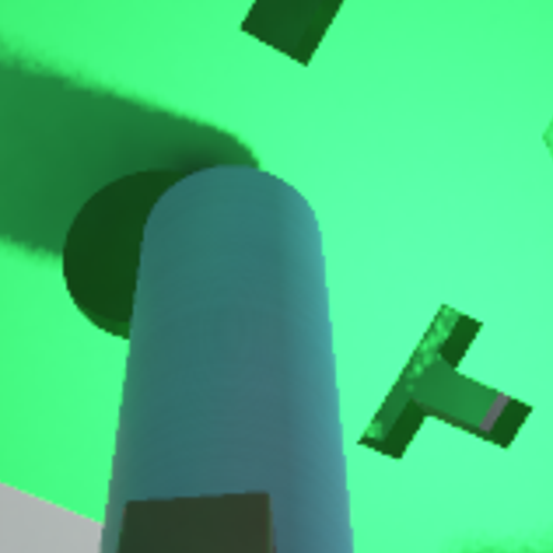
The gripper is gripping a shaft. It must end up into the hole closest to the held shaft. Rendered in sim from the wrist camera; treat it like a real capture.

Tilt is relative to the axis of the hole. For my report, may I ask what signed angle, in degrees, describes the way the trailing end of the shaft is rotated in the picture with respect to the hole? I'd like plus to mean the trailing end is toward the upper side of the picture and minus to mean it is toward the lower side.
-8°
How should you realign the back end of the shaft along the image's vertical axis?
Tilt it up
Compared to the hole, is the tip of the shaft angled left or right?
Right.
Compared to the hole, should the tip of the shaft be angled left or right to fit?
Left.
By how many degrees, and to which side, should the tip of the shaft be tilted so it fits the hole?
16° to the left
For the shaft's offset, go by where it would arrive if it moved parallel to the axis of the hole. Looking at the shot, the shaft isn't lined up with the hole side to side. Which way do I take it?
Left
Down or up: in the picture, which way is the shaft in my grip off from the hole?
up
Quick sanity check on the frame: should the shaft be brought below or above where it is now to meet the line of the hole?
Below
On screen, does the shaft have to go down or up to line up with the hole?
Down
